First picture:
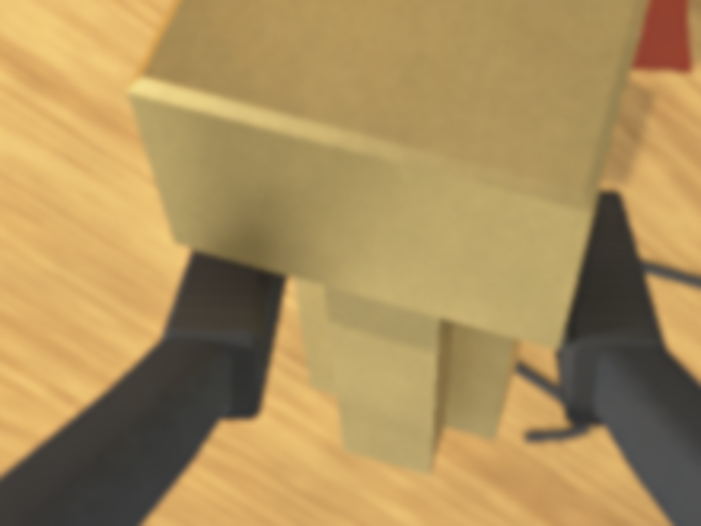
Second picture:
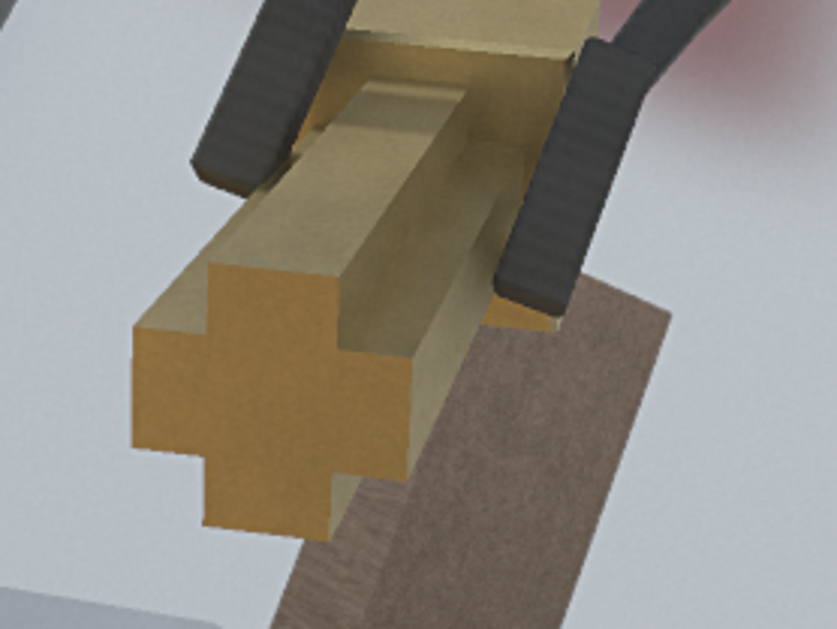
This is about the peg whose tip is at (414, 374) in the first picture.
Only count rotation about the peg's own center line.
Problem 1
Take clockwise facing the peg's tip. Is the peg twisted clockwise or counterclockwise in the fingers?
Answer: Counterclockwise
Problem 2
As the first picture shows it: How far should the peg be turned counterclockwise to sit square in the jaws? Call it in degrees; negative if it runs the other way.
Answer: 15.7
